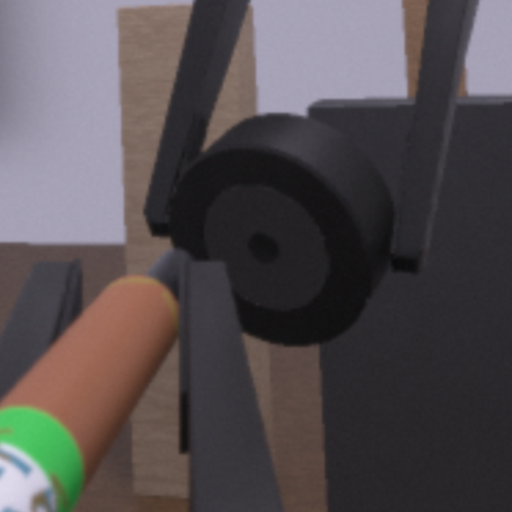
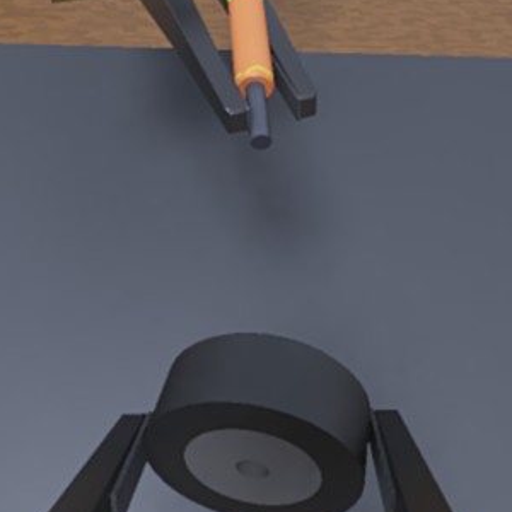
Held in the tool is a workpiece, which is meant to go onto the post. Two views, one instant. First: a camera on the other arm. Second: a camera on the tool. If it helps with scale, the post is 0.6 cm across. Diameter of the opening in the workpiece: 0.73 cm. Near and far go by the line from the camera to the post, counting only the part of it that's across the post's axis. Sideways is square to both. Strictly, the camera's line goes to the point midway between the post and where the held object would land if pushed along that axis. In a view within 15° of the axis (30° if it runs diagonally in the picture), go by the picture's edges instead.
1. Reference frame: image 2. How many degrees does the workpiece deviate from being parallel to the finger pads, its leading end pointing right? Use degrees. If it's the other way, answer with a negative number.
9.8
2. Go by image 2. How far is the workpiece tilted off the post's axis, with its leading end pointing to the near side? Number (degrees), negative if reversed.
-15.7
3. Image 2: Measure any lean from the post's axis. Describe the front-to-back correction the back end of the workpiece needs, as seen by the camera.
Leaning away from the camera
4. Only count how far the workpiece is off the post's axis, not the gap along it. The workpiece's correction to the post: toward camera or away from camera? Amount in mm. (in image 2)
Toward camera, 15 mm.
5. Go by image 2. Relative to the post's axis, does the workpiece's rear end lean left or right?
Left
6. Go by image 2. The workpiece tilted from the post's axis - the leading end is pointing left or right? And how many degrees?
Right, 15.3 degrees
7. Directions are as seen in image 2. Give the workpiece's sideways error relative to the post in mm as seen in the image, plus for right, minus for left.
-5 mm
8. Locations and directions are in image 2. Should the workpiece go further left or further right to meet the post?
right
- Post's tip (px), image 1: (176, 268)
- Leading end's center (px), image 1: (263, 248)
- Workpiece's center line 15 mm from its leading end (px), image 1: (291, 215)
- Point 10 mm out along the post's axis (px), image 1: (190, 249)
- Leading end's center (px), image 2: (268, 398)
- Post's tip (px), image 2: (261, 142)
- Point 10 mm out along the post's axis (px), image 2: (264, 170)
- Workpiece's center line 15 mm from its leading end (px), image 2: (255, 457)
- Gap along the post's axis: 66 mm
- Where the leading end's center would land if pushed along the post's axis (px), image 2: (248, 178)
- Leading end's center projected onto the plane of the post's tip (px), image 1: (200, 372)
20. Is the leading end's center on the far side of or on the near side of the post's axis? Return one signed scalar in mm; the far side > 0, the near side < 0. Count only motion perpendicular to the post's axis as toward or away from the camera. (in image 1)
11
